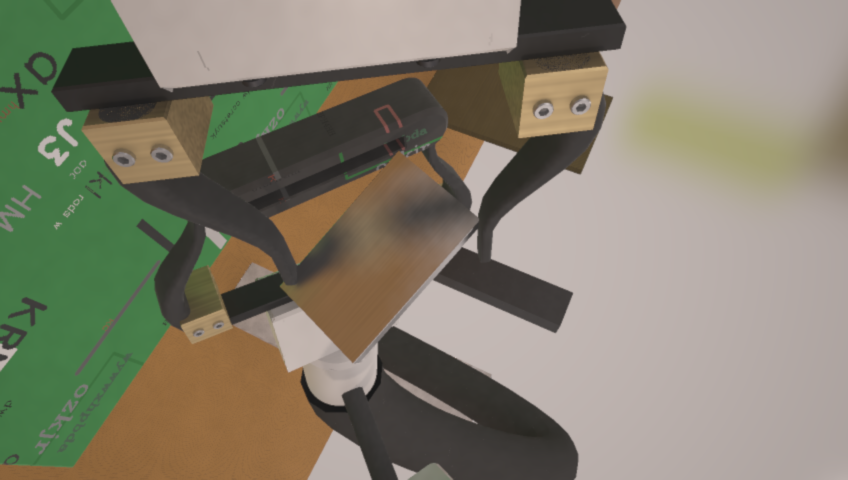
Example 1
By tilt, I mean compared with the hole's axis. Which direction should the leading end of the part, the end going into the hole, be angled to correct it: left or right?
right

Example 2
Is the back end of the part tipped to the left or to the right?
right

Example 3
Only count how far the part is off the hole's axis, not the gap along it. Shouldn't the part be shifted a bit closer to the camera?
Yes

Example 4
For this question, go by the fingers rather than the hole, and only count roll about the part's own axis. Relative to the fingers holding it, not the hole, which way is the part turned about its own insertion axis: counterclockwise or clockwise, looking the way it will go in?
Counterclockwise

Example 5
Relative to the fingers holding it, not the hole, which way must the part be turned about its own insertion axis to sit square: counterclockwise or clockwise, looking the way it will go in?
Clockwise

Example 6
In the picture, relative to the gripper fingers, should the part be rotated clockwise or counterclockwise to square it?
It should be rotated clockwise.

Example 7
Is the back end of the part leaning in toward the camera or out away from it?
away

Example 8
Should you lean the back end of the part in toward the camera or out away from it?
toward

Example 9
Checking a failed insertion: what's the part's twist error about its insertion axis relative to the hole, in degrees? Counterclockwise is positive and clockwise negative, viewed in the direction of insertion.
22°
